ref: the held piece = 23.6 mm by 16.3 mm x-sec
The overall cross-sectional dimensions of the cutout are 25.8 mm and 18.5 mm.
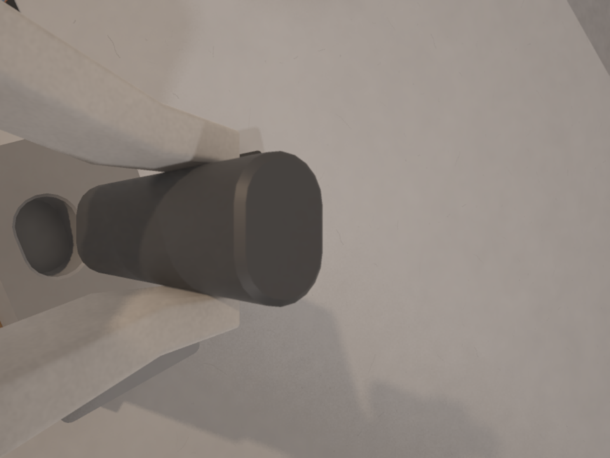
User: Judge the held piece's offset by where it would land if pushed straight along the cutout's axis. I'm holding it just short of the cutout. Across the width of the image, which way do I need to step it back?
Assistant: To the left.
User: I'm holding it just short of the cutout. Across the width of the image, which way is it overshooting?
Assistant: To the right.
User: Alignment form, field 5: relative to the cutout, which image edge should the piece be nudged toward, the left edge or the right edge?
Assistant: Left edge
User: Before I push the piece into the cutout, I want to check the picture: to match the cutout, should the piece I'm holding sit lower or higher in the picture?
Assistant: lower
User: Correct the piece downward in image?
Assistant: Yes
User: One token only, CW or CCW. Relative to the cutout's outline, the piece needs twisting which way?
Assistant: CCW
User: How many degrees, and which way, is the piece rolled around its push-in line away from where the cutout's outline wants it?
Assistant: 21° clockwise.
